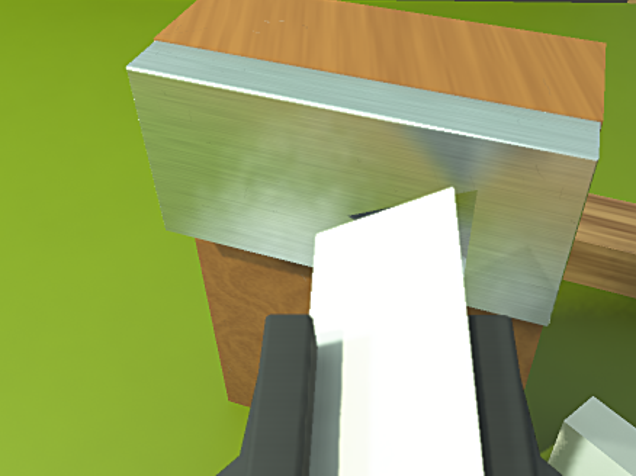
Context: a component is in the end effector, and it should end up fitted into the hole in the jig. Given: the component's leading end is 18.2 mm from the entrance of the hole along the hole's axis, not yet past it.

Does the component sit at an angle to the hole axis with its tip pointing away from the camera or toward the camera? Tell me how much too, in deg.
Toward, 6°
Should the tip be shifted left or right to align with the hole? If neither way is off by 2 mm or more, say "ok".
Right
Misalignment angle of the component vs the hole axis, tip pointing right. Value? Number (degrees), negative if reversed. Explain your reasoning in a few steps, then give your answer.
Tip at (403, 234)
30 mm back along its center line: (407, 383)
If it were straight, that would be at (357, 362)
The difference has a component of 55.0 px right
At about 6.08 px/mm, that's 55.0 / 6.08 = 9.0 mm
Its rear end leans asin(9.0 / 30) = 17° that way, so its tip points left
Answer: -17
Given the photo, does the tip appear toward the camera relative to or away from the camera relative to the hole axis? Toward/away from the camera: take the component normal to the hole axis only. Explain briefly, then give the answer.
Tip at (403, 234), hole at (427, 234)
Gap along the axis ≈ 18.2 mm
Pushed straight in, it lands at (424, 176)
Its miss has a component of 53.1 px toward the camera
Scale that way ≈ 3.12 px/mm
Offset = 53.1 / 3.12 = 17.0 mm
Answer: Toward
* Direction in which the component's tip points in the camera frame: [0.00, -0.71, 0.70]
